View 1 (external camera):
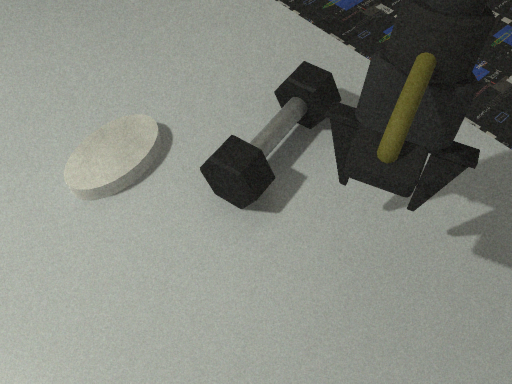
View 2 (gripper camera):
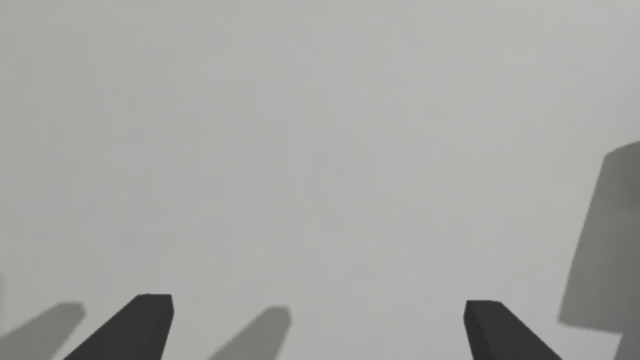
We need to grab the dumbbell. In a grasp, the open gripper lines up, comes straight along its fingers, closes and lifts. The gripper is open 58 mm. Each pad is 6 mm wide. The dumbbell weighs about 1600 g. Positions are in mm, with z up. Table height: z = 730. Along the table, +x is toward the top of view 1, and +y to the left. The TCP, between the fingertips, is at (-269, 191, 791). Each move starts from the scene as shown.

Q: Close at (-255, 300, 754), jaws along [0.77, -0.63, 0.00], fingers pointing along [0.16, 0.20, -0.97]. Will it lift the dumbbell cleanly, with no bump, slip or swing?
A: No.

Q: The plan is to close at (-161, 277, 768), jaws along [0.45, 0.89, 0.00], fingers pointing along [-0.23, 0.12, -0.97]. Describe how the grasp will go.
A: It slips out of the fingers as they lift.

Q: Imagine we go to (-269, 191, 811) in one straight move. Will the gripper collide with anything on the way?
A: No.

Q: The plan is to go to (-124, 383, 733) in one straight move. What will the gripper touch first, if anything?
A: The dumbbell

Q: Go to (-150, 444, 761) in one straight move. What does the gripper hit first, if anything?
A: The dumbbell

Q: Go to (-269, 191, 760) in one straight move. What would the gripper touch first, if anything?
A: Nothing
